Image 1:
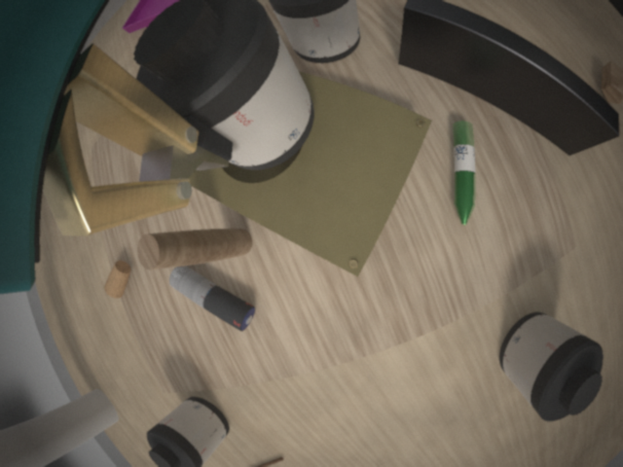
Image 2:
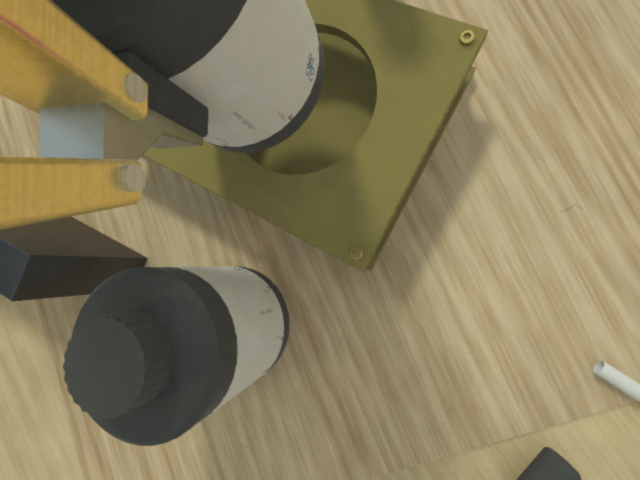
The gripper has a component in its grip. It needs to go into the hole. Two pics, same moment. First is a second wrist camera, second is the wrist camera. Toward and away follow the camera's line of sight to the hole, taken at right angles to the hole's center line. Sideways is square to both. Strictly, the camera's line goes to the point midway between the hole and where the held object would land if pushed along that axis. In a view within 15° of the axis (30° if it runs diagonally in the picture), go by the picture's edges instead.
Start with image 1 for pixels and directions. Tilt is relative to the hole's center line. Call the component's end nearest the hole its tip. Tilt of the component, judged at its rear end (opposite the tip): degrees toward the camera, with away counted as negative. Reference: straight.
-2°

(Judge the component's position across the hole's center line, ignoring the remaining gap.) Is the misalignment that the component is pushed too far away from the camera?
No

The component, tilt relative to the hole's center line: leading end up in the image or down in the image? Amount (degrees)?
Down, 1°

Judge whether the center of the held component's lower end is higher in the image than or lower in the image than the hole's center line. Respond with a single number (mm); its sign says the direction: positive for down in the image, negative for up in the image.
-8

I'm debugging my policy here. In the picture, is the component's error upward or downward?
Upward

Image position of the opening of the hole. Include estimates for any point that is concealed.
(257, 134)

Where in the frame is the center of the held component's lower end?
(264, 121)

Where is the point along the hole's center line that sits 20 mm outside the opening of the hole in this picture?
(241, 122)

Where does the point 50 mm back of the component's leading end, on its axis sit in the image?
(213, 71)

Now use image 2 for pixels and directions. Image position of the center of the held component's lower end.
(251, 77)

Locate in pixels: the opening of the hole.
(299, 98)

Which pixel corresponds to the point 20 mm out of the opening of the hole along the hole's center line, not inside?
(281, 71)

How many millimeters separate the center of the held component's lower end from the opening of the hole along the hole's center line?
17 mm

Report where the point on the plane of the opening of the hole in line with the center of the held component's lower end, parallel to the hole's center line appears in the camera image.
(270, 100)

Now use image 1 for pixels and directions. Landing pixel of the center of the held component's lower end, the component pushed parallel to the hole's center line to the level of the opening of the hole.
(276, 132)
